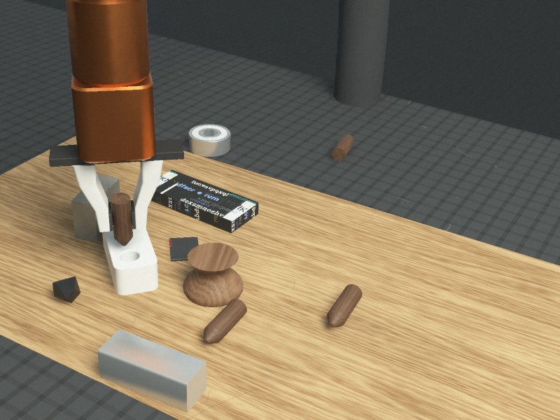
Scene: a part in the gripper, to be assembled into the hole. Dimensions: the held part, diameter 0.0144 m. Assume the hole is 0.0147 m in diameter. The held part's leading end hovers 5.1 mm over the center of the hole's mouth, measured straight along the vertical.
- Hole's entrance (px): [129, 255]
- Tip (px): [124, 244]
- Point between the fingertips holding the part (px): [122, 223]
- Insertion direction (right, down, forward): [-0.04, 0.86, 0.52]
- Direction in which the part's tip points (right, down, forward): [-0.07, 0.78, 0.62]
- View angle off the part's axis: 49°
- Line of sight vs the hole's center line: 56°
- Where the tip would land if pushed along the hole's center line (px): [124, 250]
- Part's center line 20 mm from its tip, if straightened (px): [122, 222]
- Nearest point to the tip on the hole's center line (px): [129, 249]
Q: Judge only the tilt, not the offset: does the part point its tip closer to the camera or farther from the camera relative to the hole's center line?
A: Farther
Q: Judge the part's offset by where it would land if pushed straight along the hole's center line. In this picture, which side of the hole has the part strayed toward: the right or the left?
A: It has strayed toward the left.
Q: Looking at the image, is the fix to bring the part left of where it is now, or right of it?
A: The fix is to bring it right.
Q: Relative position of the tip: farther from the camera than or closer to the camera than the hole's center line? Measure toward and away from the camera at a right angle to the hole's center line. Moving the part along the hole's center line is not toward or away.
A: Farther
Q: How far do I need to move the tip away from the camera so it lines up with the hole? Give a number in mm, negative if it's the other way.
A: -8.1
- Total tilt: 7°
